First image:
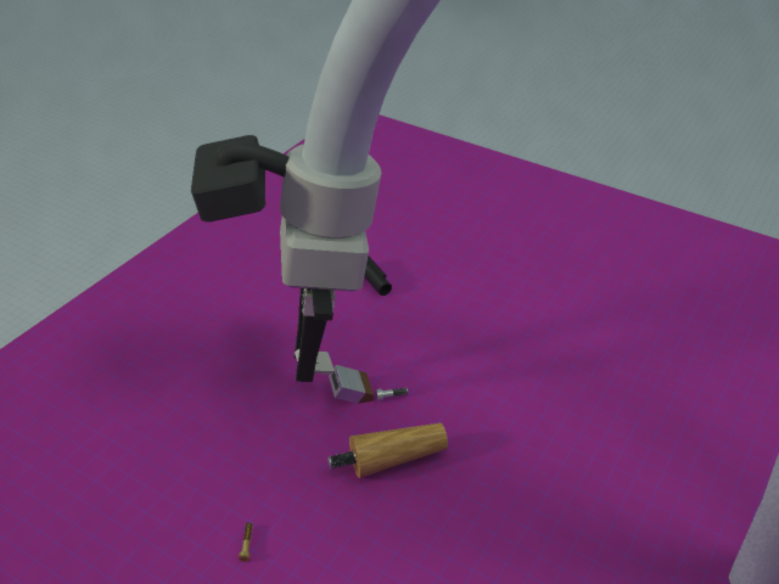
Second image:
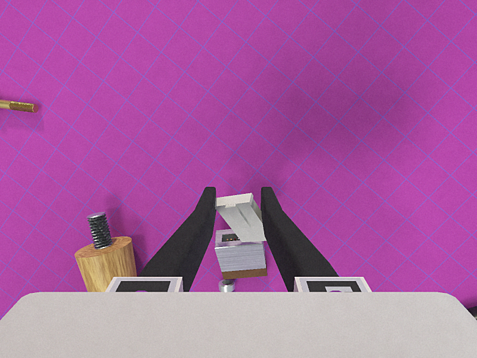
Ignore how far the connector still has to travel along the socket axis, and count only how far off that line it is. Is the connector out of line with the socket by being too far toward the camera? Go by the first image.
No
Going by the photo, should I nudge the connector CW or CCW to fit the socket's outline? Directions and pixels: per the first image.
Nudge it 14° CCW.
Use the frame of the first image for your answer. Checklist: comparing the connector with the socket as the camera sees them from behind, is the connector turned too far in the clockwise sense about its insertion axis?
Yes
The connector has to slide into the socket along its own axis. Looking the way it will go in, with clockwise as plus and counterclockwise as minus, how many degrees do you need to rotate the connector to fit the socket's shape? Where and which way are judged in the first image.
-14°
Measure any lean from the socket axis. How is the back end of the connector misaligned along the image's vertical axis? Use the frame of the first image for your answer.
Tilted down
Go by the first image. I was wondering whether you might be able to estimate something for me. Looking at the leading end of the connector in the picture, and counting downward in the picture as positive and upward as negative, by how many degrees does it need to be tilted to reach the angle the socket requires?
+9°
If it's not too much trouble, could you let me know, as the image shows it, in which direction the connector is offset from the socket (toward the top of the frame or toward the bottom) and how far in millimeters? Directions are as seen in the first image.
Toward the top of the frame, 12.3 mm
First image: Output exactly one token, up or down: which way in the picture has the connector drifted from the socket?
up
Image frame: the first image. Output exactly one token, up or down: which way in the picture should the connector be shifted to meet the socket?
down
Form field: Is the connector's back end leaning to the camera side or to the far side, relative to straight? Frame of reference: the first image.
The back end leans 15° to the camera side.
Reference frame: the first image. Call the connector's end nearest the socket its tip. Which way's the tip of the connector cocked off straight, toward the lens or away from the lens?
Away
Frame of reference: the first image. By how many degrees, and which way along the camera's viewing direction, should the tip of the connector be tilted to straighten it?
15° toward the camera
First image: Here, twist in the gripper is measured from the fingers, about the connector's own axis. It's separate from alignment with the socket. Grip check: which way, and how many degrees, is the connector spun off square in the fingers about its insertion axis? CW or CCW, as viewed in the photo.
CW 14°
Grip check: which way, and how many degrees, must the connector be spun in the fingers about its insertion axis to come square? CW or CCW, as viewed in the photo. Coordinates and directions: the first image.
CCW 14°
